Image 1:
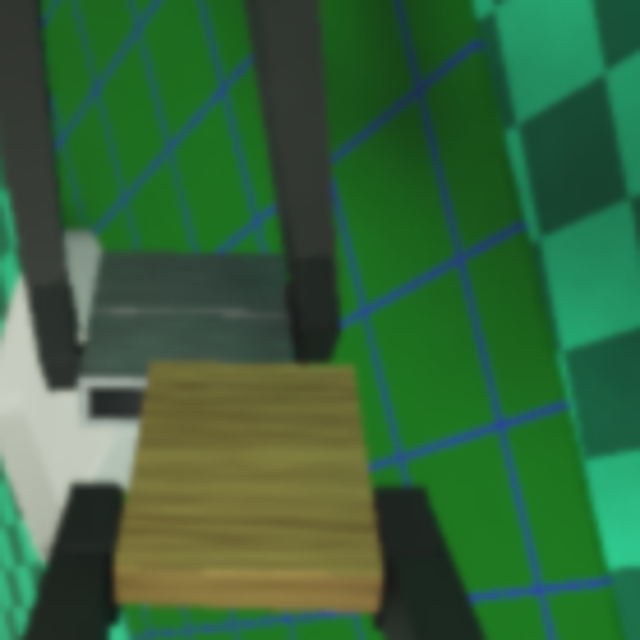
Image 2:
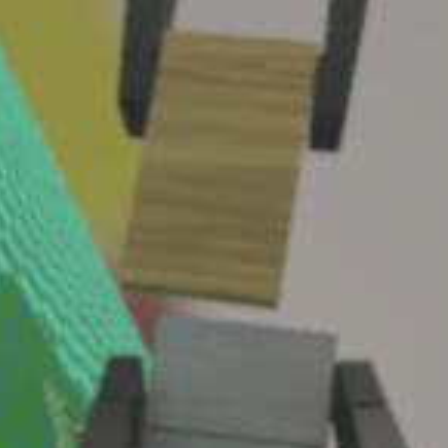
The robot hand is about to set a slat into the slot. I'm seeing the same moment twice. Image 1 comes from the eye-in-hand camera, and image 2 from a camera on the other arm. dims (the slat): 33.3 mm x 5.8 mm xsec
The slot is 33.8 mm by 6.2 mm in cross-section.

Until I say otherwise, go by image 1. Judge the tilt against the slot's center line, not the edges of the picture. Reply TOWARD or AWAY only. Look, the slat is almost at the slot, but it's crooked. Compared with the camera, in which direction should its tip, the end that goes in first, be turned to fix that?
TOWARD

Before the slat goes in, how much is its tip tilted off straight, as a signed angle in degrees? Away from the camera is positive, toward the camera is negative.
+3.5°

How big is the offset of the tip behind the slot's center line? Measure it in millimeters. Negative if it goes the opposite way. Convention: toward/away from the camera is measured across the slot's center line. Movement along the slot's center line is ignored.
-7.3

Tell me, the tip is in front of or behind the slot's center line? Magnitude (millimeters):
in front, 7.3 mm

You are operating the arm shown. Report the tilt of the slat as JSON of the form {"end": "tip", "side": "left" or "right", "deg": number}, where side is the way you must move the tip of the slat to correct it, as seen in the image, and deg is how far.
{"end": "tip", "side": "left", "deg": 2.0}

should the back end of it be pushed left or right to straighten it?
right
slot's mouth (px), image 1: x=187, y=406
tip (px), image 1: x=250, y=379
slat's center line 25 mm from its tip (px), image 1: x=249, y=455
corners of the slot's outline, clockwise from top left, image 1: x=88, y=388, x=285, y=392, x=283, y=423, x=90, y=419
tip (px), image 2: x=198, y=295
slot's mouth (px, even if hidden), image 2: x=247, y=330
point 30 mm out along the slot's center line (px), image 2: x=263, y=204
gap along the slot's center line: 3.7 mm
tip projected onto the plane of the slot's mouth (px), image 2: x=195, y=312
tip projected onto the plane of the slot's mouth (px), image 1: x=250, y=367

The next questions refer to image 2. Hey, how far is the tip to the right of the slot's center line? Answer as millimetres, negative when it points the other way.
-11.3

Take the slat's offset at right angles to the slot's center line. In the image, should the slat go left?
No

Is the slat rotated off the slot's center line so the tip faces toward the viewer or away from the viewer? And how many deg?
away, 3.7 deg

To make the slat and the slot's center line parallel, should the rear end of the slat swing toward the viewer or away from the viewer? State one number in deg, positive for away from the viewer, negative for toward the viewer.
3.7
